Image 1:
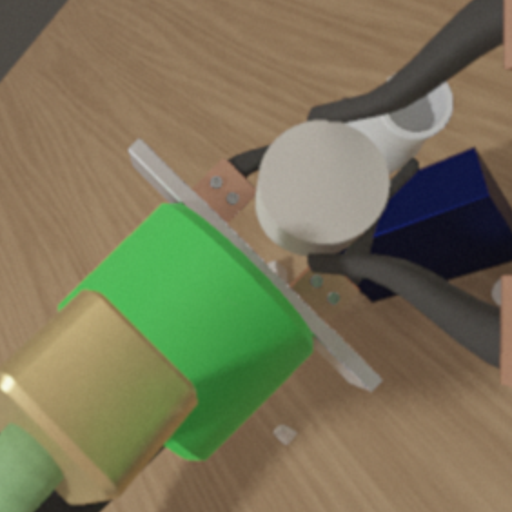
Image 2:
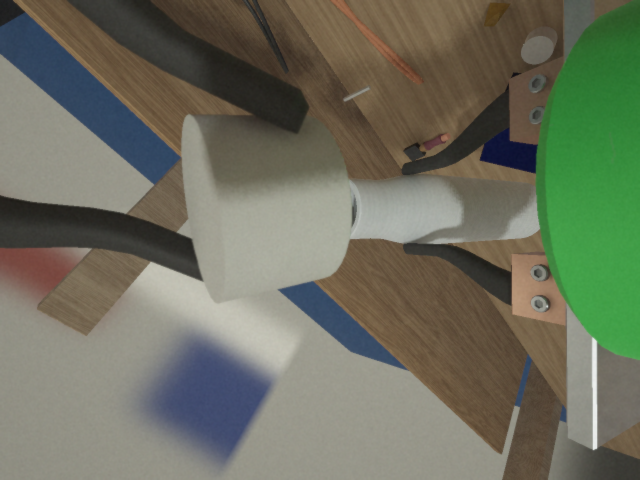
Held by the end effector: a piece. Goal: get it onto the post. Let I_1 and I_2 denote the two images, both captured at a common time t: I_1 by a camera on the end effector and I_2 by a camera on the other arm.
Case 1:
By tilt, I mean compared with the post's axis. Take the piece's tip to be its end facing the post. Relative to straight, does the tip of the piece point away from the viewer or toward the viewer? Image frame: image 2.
toward
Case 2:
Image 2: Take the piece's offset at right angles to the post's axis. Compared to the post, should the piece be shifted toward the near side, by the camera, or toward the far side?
Toward the far side, 53 mm.
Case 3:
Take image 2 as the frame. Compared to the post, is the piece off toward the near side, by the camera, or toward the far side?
Toward the near side, 53 mm.
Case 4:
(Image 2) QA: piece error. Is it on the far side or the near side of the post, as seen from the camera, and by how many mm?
Near side, 53 mm
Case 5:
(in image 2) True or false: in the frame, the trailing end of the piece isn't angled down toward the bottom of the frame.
False
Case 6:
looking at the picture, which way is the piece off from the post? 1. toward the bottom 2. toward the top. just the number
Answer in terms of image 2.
2
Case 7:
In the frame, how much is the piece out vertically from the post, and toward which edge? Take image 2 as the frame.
2 mm, toward the top edge
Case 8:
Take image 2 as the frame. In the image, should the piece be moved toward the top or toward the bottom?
Bottom
